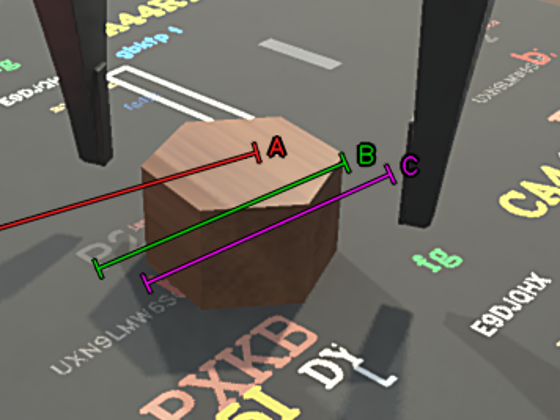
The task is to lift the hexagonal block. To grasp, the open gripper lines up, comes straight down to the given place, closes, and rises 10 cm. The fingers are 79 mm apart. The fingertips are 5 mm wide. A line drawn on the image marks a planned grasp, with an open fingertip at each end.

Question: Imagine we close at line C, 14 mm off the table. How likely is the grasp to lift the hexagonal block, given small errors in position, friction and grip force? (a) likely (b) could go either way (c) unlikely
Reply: a
